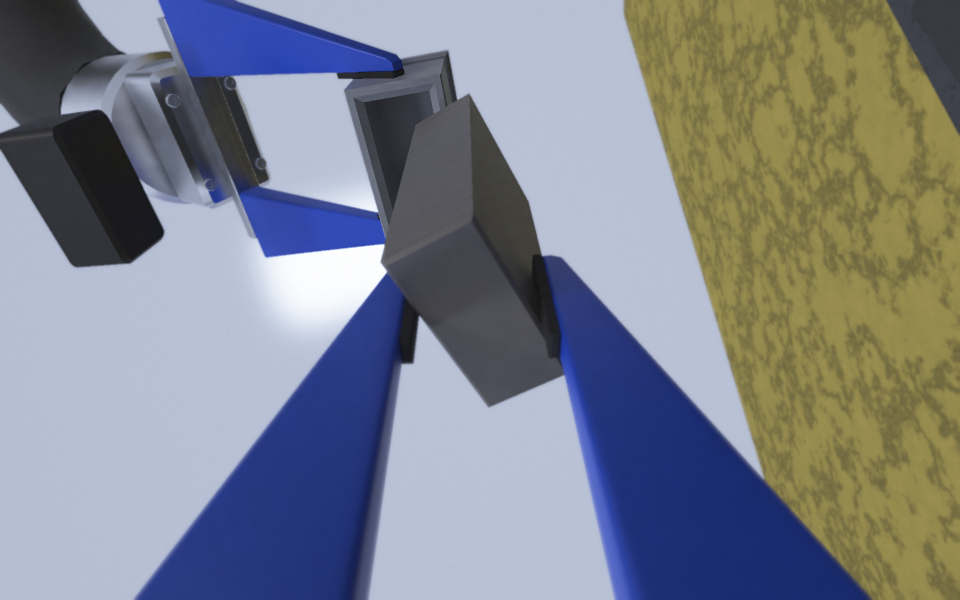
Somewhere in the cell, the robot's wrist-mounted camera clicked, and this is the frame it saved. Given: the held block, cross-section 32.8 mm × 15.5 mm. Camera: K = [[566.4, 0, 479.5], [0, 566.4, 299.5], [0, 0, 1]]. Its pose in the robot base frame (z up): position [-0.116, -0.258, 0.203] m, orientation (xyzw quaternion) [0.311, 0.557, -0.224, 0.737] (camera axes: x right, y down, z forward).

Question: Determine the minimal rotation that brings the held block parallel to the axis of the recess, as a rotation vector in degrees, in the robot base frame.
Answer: [0, 0, 0]
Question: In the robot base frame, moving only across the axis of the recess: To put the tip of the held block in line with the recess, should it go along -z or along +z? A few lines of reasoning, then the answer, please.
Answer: Move right ≈ -17.1 mm, along [0.42, 0.03, -0.91]
Move to the far side ≈ 4.9 mm, along [0.88, 0.22, 0.41]
z: -17.1 × -0.91 + 4.9 × 0.41 = 17.6 mm
=> +z
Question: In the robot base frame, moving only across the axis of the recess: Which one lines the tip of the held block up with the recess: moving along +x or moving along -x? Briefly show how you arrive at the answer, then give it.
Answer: Move right ≈ -17.1 mm, along [0.42, 0.03, -0.91]
Move to the far side ≈ 4.9 mm, along [0.88, 0.22, 0.41]
x: -17.1 × 0.42 + 4.9 × 0.88 = -2.9 mm
=> -x
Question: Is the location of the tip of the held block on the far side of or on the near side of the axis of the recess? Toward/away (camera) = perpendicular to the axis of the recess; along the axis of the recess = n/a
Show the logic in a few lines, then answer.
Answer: Tip at (474,163), recess at (410,162)
Gap along the axis ≈ 8.7 mm
Pushed straight in, it lands at (474,153)
Its miss has a component of 17.4 px to the near side
Scale that way ≈ 3.52 px/mm
Offset = 17.4 / 3.52 = 4.9 mm
=> Near side
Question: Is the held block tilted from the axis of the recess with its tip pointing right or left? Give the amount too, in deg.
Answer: 0°
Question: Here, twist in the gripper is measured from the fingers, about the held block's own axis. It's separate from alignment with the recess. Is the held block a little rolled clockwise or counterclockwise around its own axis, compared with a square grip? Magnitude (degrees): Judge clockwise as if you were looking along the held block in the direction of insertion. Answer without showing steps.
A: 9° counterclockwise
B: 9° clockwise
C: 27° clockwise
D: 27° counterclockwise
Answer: D
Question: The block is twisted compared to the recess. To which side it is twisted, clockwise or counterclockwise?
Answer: Counterclockwise
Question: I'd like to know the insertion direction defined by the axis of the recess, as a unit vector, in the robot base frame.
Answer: [0.21, -0.97, 0.07]
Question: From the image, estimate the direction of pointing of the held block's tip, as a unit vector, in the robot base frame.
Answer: [0.21, -0.98, 0.07]
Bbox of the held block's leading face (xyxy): [419, 96, 525, 223]
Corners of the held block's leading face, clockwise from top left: (419,124), (468,96), (525,199), (480,223)
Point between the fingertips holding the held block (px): (477,266)
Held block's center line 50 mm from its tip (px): (478,251)
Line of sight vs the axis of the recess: 19°
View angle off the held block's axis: 19°
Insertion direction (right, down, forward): [-0.02, -0.53, 0.85]
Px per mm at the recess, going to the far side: 3.5
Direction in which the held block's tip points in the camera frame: [-0.02, -0.54, 0.84]
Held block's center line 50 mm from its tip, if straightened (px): (477,250)
